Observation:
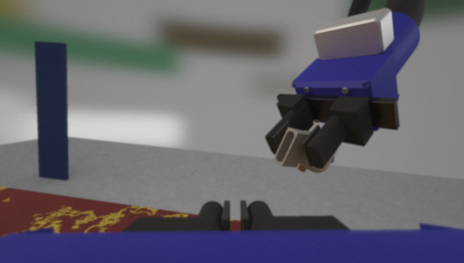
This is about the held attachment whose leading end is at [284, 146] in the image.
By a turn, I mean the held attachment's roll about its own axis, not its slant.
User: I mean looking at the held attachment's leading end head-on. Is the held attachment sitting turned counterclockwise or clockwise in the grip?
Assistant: Clockwise
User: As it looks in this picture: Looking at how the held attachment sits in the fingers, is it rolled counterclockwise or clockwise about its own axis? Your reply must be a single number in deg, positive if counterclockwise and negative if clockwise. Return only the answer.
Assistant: -15
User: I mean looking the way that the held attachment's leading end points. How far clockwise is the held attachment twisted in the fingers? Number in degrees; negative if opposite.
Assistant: -15
